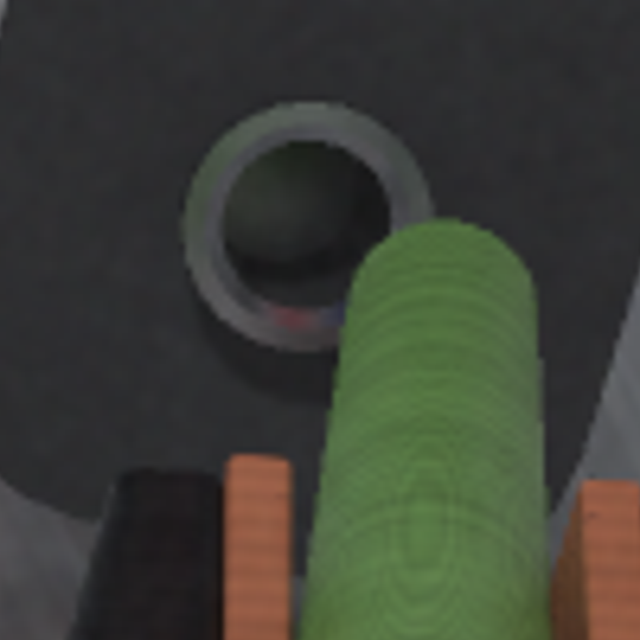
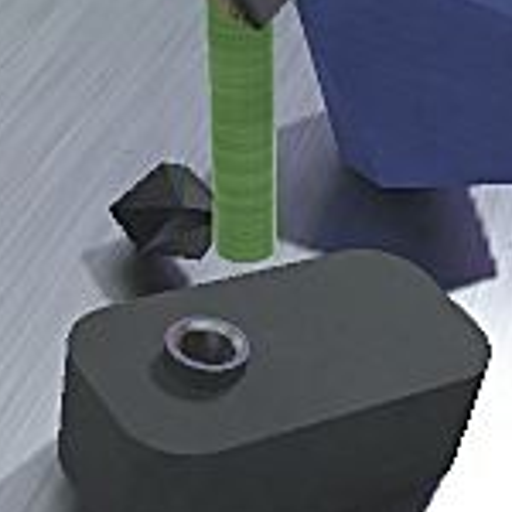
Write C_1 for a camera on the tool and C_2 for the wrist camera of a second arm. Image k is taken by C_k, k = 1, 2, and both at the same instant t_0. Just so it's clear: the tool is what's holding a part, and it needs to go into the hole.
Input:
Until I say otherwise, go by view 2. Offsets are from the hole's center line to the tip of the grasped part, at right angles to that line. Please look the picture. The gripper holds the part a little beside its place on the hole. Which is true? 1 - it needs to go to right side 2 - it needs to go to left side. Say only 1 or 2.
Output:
2
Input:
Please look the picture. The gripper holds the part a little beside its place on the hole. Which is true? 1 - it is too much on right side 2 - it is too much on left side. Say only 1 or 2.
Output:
1
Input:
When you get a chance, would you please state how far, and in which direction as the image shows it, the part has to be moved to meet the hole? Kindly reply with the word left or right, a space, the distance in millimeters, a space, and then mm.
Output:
left 3 mm
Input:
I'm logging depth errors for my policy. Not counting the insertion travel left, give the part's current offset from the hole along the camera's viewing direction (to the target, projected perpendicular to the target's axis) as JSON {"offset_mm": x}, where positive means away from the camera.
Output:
{"offset_mm": -4}
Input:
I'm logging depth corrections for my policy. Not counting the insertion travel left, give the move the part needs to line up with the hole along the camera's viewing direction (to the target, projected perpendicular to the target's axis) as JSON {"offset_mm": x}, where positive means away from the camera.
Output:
{"offset_mm": 4}
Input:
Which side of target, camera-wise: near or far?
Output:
Near.
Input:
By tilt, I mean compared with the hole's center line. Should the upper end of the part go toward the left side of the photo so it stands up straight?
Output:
No
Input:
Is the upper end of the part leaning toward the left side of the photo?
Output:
Yes
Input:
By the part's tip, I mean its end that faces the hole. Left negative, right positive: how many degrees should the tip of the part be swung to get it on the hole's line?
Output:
-9°
